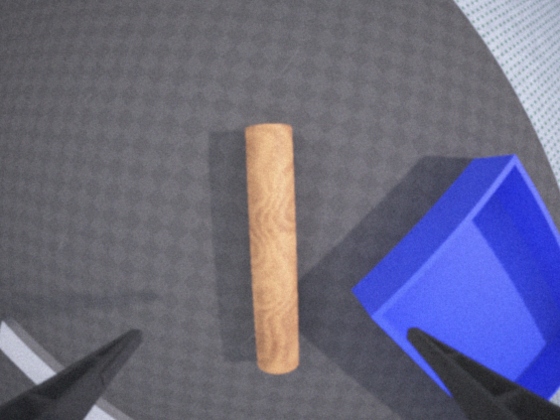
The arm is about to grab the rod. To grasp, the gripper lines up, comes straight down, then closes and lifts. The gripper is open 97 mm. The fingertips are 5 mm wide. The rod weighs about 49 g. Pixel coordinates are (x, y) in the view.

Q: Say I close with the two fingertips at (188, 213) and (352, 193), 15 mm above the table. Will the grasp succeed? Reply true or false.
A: true
